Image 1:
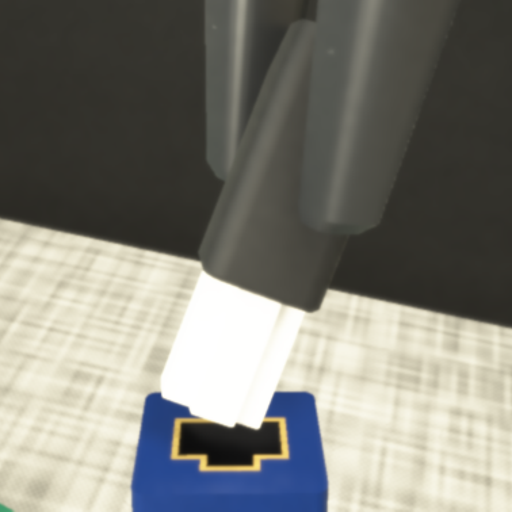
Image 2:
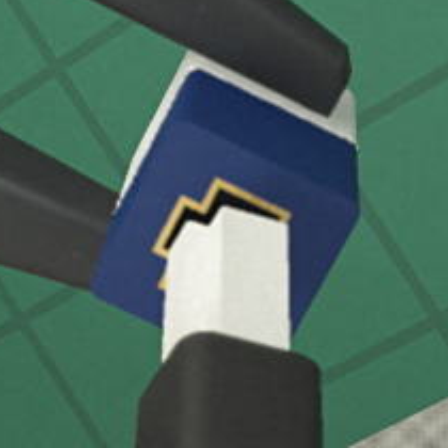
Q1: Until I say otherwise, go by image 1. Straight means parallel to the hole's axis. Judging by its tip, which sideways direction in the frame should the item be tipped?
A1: Right
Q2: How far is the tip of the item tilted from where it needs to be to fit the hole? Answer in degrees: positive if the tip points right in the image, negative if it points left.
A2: -21°
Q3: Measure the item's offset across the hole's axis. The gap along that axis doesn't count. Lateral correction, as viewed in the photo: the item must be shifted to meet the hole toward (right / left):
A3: Right
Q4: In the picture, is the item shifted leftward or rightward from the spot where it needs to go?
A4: It's shifted leftward.
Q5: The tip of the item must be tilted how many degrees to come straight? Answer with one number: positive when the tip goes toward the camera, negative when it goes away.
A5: -14°
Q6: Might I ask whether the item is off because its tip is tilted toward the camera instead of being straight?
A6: Yes
